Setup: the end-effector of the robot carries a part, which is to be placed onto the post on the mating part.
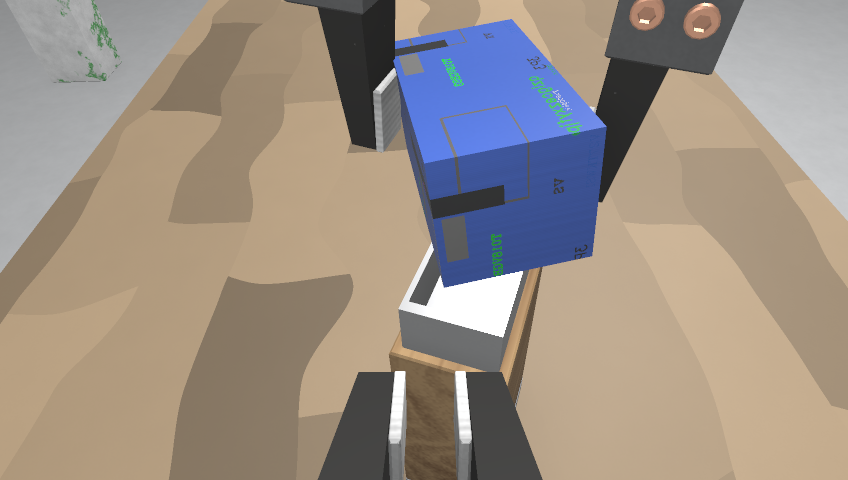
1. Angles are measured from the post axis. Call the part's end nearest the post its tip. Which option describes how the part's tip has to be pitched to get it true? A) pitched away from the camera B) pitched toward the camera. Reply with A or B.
A
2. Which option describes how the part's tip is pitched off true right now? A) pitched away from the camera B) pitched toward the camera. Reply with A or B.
B
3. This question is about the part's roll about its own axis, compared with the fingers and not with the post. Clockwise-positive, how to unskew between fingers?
+29°
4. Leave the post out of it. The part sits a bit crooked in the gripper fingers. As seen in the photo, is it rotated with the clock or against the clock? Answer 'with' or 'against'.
against
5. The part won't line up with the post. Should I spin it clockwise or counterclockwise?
Spin it 29° clockwise.
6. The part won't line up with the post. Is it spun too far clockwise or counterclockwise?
It's spun 29° too far counterclockwise.
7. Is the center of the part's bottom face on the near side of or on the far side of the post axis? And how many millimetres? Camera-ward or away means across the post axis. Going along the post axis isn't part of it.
Near side, 3 mm
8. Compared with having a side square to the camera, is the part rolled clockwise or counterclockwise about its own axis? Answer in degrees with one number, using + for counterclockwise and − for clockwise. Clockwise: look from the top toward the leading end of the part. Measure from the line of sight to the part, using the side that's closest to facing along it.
12
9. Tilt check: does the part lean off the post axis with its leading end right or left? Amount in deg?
Right, 6 degrees
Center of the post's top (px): [477, 251]
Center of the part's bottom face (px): [484, 194]
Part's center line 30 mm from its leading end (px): [477, 81]
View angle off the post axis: 44 degrees
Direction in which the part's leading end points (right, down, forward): [0.12, 0.74, 0.66]
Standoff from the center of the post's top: 23 mm
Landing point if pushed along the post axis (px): [480, 258]
